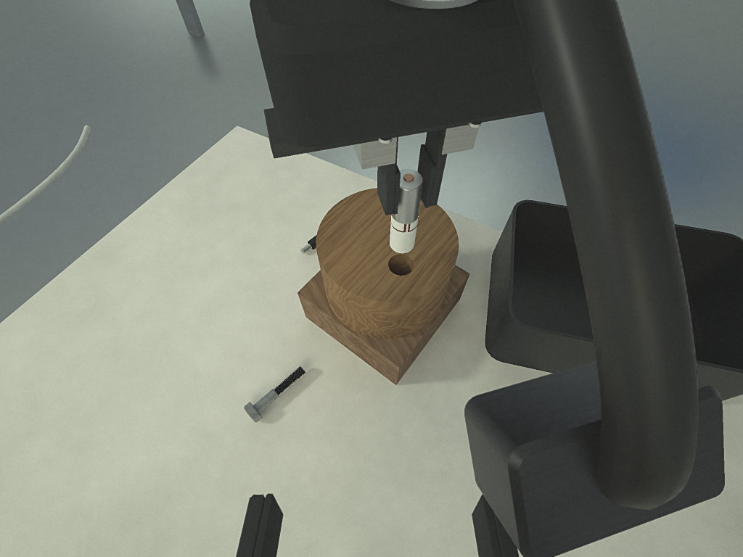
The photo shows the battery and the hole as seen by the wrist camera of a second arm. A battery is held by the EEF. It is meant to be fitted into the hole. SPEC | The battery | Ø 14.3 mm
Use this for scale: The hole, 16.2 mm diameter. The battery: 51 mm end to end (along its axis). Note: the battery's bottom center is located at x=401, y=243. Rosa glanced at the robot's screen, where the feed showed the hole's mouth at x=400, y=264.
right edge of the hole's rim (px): x=413, y=265
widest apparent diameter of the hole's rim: 26 px
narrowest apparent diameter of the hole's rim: 21 px
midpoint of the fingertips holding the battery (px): x=406, y=200
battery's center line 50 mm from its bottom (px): x=408, y=178
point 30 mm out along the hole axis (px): x=404, y=234
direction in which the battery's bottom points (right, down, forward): [-0.01, 0.53, 0.85]
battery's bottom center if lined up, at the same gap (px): x=403, y=243
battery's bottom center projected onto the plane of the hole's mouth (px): x=399, y=264
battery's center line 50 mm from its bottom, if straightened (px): x=408, y=178

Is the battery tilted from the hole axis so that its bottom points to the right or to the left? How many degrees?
0 degrees
